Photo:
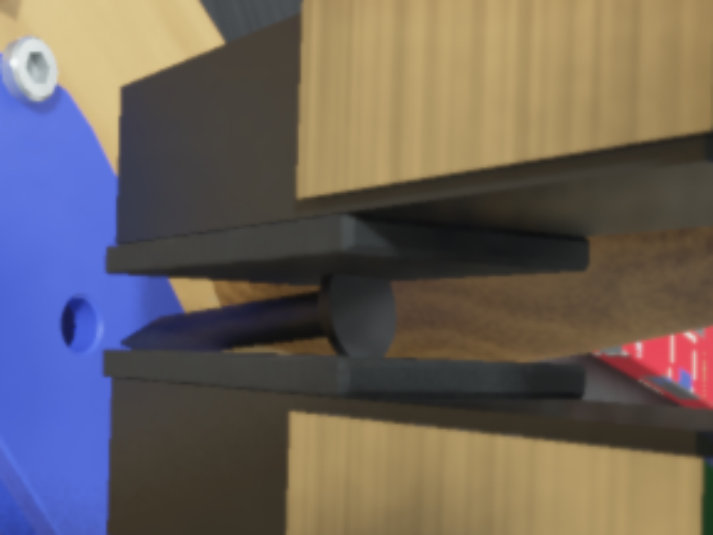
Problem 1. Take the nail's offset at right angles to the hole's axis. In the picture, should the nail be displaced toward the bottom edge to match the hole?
No

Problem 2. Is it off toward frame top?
No

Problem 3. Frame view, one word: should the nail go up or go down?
up

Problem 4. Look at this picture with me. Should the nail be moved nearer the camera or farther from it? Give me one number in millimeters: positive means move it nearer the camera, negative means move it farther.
-1.0 mm

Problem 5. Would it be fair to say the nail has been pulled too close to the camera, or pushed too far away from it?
pulled

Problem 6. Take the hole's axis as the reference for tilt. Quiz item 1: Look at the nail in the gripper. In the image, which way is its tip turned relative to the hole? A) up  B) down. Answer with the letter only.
B

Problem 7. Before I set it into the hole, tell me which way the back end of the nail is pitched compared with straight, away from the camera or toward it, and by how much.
Toward the camera by 7°
